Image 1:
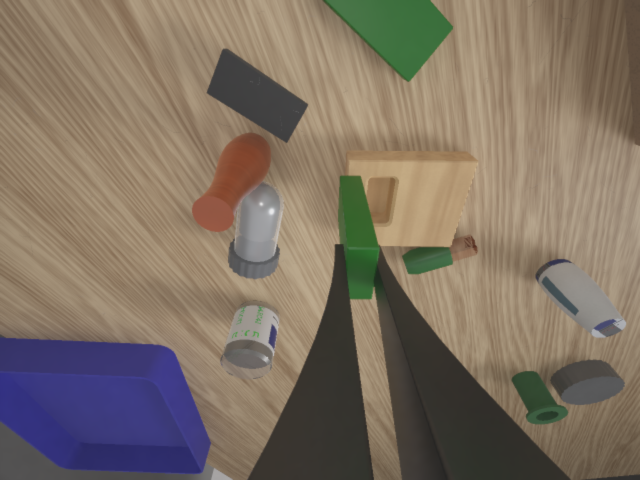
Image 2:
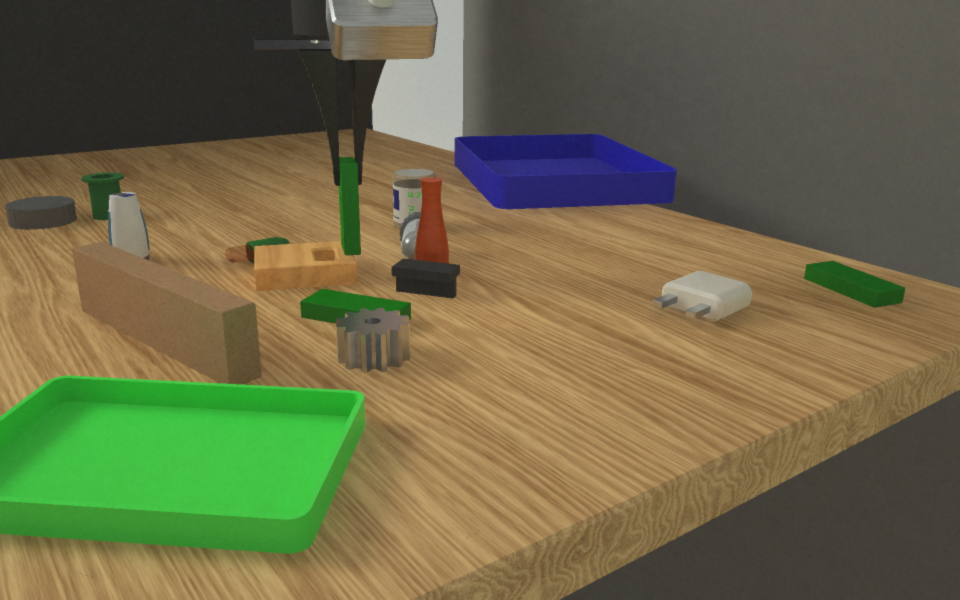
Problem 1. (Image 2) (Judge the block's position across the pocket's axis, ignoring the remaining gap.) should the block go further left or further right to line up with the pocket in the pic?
further left
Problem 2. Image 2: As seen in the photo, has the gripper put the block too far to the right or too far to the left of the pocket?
It has put it too far to the right.
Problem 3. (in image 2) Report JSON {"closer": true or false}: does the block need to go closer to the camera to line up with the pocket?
{"closer": false}
